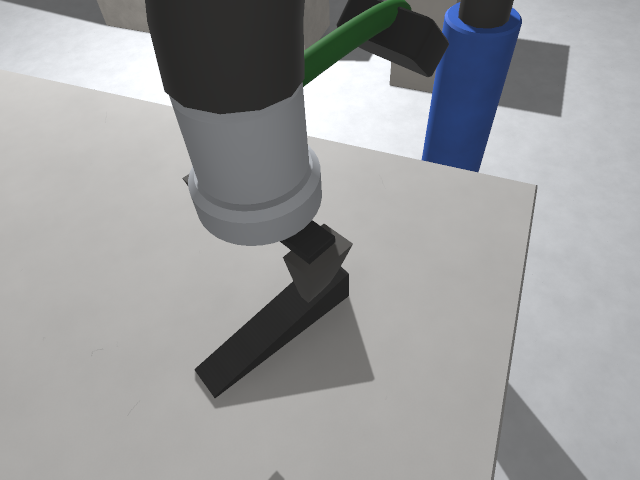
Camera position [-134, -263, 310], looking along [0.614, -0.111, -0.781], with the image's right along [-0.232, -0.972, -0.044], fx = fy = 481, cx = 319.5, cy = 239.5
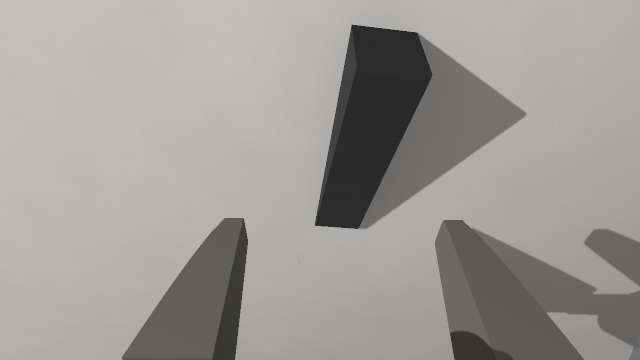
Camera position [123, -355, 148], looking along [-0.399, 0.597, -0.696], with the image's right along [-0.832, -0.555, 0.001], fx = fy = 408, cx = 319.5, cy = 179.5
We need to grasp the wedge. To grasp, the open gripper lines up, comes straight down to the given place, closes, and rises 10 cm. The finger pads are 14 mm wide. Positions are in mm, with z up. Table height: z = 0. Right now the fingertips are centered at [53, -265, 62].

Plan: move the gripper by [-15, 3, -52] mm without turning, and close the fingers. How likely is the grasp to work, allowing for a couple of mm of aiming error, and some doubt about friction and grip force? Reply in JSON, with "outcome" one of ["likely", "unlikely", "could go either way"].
{"outcome": "likely"}

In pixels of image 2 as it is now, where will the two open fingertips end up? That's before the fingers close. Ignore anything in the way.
[287, 152] and [434, 154]

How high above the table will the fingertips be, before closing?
10 mm

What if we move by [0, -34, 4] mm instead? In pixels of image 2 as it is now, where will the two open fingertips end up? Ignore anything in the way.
[296, 180] and [525, 183]

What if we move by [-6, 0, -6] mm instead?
[263, 221] and [447, 223]
